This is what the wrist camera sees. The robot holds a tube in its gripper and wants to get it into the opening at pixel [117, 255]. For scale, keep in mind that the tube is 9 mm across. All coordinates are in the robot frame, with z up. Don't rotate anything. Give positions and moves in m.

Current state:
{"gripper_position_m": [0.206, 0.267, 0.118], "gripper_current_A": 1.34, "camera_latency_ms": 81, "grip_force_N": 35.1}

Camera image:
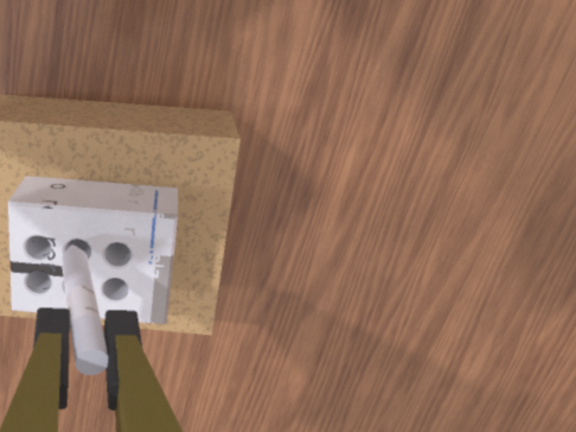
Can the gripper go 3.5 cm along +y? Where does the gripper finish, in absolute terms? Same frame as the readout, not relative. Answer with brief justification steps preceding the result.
Now at [0.206, 0.267, 0.118]
Move by [0.000, 0.035, 0.000]
x: 0.206 + 0.000 = 0.206
y: 0.267 + 0.035 = 0.302
z: 0.118 + 0.000 = 0.118
Final answer: [0.206, 0.302, 0.118]
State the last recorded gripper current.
1.34 A
